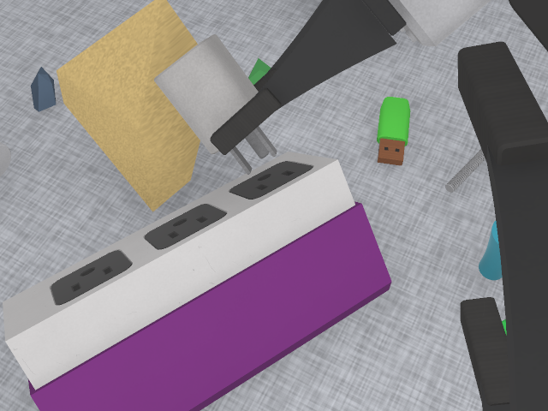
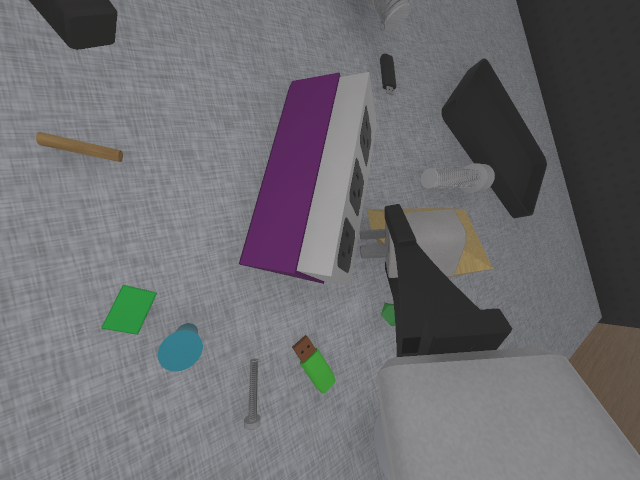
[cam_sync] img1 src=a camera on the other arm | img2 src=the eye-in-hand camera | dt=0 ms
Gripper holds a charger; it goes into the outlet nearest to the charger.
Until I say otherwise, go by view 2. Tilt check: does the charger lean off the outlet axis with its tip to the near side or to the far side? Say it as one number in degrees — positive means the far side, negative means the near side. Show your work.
If it were straight, the charger would be seen about 79° from end-on
It's seen about 89° from end-on
Its back end leans 89 - 79 = 10° to the far side, so its tip points to the near side
Answer: -10
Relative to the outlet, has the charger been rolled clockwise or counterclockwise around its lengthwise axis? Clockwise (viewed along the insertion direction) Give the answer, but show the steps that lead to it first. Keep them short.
Across its tip, its midline runs from (360, 240) to (360, 257)
Matched to the outlet, that would run from (359, 237) to (361, 259)
So it's rolled about 30° clockwise
Answer: clockwise
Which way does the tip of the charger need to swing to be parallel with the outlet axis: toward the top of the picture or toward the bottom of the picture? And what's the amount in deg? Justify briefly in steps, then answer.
Tip at (360, 248)
50 mm back along its center line: (449, 243)
If it were straight, that would be at (453, 259)
The difference has a component of 15.4 px toward the top of the picture
At about 1.82 px/mm, that's 15.4 / 1.82 = 8.5 mm
Its back end leans asin(8.5 / 50) = 10° that way, so its tip points toward the bottom of the picture
Answer: up, 10 deg
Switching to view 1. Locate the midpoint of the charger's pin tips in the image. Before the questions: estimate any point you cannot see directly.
(264, 159)
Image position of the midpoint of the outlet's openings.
(269, 178)
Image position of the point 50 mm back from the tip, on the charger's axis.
(188, 59)
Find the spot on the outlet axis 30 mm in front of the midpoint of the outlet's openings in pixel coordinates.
(241, 112)
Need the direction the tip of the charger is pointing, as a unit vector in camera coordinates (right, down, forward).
[0.59, 0.77, 0.23]
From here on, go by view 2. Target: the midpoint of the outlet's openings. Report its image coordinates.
(347, 246)
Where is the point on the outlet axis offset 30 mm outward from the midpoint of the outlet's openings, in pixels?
(397, 252)
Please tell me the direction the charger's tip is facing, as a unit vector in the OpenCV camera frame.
[-0.98, 0.06, 0.19]
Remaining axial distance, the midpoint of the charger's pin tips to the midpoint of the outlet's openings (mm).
8.8 mm
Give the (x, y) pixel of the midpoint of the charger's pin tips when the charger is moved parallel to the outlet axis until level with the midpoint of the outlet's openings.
(346, 246)
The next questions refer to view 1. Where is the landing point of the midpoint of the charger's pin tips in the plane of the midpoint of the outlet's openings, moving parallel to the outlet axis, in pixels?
(272, 178)
